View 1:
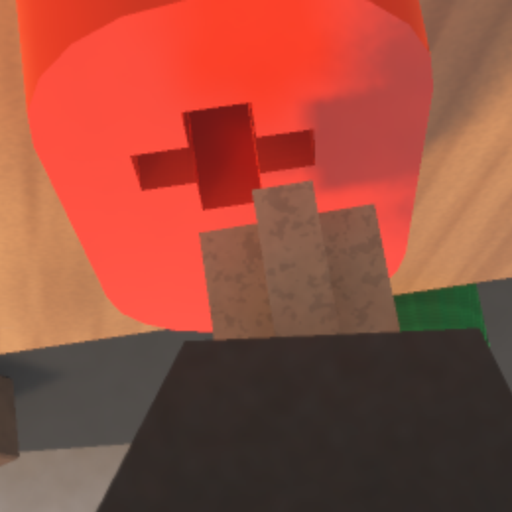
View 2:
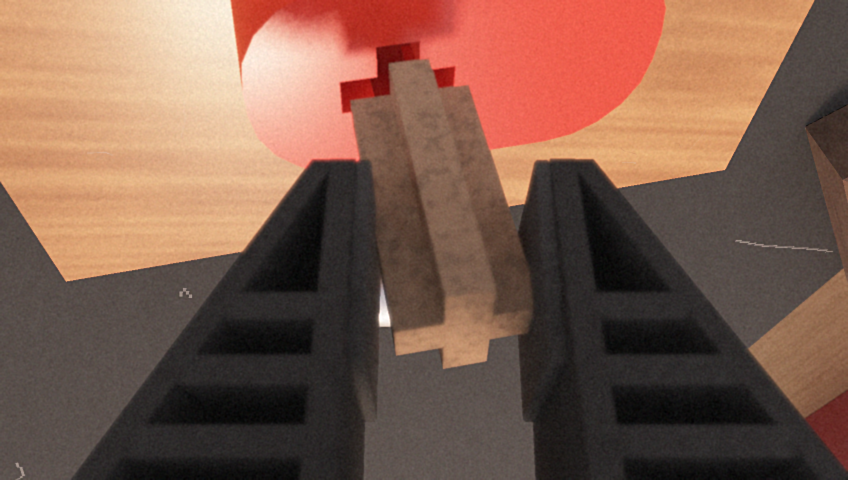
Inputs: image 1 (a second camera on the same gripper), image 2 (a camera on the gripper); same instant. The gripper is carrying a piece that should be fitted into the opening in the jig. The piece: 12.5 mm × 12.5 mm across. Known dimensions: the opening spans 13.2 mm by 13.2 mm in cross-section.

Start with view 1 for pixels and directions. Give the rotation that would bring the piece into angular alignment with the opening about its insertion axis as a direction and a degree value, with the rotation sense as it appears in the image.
clockwise 2 deg

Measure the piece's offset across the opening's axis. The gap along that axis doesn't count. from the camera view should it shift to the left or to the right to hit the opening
to the left

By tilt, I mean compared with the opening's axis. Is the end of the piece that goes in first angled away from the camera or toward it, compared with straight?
away
